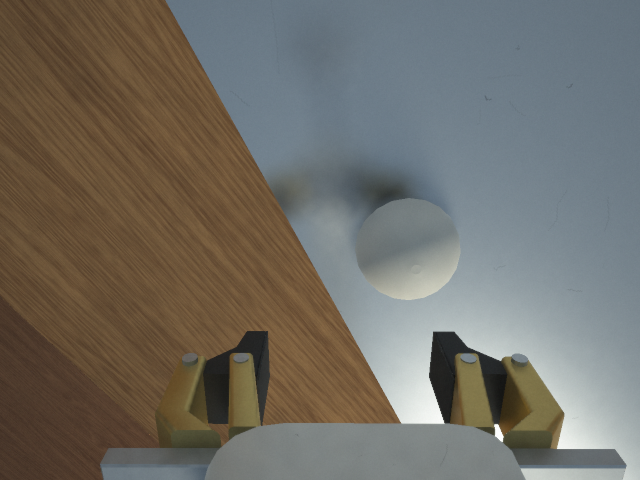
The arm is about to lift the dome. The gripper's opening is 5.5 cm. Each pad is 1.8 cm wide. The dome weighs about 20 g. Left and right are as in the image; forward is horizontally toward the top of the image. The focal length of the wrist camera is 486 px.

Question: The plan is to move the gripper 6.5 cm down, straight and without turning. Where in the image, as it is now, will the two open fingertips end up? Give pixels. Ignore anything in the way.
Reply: [282, 273] and [401, 273]

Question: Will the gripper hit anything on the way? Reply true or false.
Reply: true

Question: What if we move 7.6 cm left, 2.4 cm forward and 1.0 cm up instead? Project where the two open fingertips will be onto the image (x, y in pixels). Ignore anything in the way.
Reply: [12, 305] and [193, 305]

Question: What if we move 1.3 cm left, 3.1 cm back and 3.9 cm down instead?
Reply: [250, 362] and [376, 363]

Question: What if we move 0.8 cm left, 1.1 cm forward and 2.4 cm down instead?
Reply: [252, 293] and [398, 293]

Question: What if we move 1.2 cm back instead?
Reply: [270, 383] and [428, 383]

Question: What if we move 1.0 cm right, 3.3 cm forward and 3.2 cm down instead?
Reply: [300, 230] and [447, 230]

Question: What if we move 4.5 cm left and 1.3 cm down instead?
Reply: [150, 333] and [300, 333]

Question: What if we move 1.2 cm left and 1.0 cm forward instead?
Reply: [230, 328] and [396, 328]
